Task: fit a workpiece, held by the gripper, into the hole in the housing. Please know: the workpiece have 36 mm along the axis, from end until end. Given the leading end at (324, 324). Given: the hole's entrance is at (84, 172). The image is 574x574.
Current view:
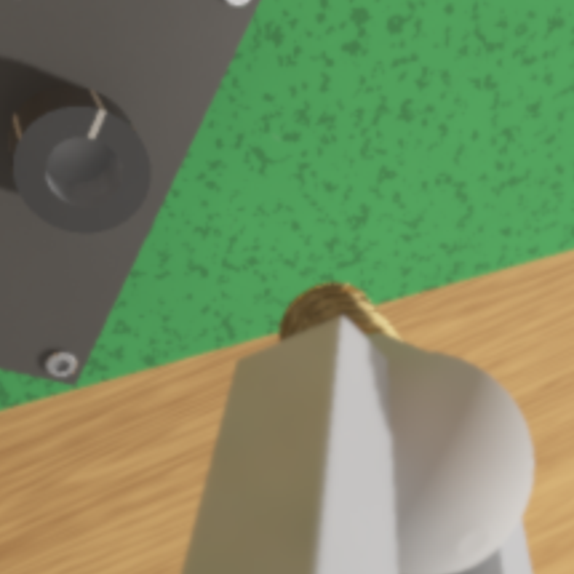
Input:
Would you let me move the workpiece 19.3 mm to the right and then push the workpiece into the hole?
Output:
Not yet. That move goes the wrong way. Move the workpiece 19.3 mm to the left. Then push it straight in.
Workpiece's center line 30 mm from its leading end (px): (442, 497)
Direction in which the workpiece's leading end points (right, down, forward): [-0.40, -0.58, 0.71]
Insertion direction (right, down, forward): [-0.41, -0.58, 0.70]
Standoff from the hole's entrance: 71.1 mm
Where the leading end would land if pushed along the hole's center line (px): (181, 125)
